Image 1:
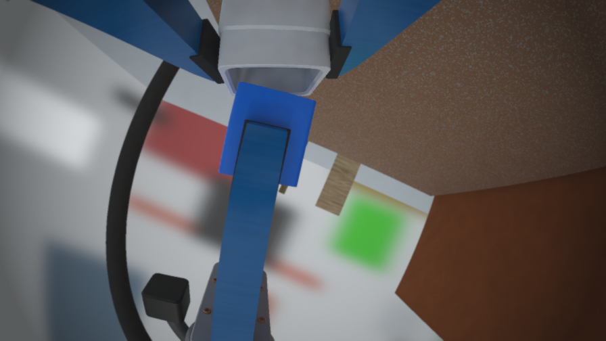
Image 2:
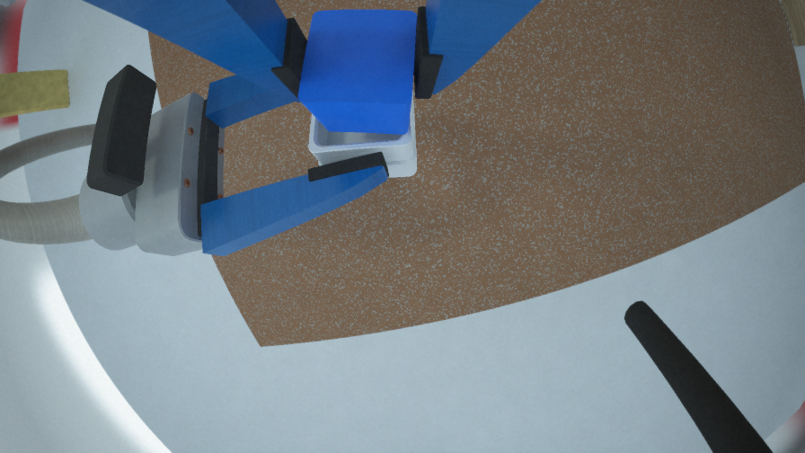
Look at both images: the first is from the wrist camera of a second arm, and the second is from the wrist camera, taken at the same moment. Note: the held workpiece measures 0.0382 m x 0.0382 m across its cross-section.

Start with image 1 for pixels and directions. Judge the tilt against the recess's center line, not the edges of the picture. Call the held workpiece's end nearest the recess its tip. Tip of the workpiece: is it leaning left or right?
Right.
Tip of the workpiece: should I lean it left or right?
Left.
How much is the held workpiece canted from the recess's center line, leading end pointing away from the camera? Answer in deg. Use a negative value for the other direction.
-4
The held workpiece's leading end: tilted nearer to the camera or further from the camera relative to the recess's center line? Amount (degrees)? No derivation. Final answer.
4° nearer
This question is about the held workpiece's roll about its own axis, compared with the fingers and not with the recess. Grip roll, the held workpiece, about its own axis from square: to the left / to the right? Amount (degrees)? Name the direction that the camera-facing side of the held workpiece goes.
6° right
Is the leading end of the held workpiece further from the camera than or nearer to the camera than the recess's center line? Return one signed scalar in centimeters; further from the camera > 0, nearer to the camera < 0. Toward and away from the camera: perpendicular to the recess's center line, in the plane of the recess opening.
0.6
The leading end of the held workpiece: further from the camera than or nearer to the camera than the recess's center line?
further
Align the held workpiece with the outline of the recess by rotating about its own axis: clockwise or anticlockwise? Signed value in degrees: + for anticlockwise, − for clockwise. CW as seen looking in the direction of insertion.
6
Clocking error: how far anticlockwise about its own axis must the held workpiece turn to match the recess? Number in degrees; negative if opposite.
6
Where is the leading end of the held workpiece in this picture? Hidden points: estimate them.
x=273, y=97
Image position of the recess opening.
x=272, y=83
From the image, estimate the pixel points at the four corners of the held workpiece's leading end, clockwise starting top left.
x=238, y=80, x=317, y=101, x=298, y=109, x=239, y=95
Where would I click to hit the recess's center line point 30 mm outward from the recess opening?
x=272, y=140
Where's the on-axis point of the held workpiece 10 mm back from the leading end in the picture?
x=269, y=115
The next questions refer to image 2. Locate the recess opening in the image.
x=359, y=103
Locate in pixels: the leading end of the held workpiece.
x=369, y=94
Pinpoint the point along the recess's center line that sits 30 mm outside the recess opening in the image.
x=345, y=65
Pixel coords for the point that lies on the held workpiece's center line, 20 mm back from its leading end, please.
x=365, y=77
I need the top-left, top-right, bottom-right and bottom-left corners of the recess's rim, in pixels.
x=322, y=76, x=401, y=67, x=403, y=138, x=315, y=145
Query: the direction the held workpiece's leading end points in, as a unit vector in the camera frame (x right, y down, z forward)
[-0.01, -0.07, 1.00]
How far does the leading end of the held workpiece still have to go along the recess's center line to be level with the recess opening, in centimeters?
0.6 cm
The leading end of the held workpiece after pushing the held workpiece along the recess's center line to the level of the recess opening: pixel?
x=371, y=101
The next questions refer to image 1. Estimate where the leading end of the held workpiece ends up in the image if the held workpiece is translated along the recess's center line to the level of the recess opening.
x=273, y=86
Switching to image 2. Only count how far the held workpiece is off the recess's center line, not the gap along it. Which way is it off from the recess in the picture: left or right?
Right
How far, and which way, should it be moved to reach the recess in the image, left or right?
6 mm left
